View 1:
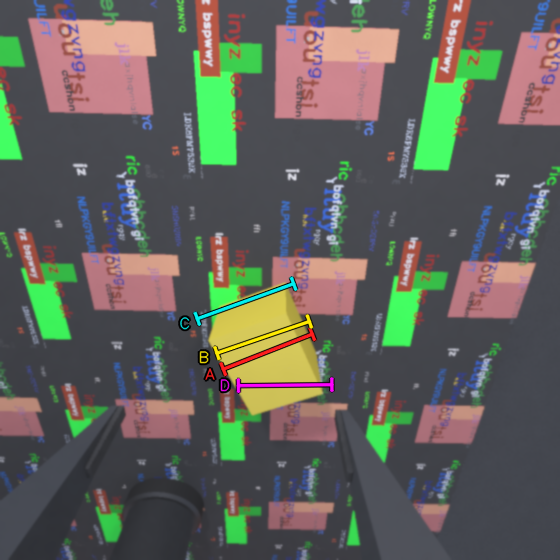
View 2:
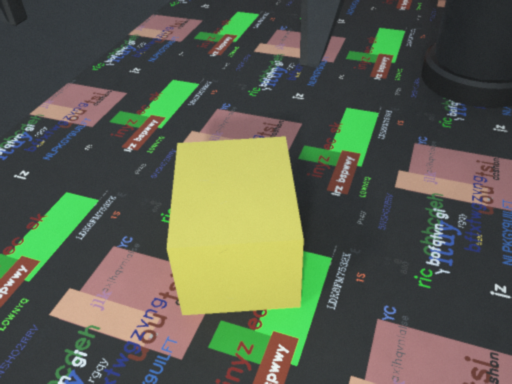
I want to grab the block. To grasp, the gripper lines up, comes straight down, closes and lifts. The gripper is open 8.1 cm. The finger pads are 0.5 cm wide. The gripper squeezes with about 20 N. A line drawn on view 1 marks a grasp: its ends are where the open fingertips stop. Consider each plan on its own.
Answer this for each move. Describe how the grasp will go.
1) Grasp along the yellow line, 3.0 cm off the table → It's held firmly, and lifts cleanly.
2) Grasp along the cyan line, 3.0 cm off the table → The fingers miss it, and close on air.
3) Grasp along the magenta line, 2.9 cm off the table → It slips out as the fingers close.
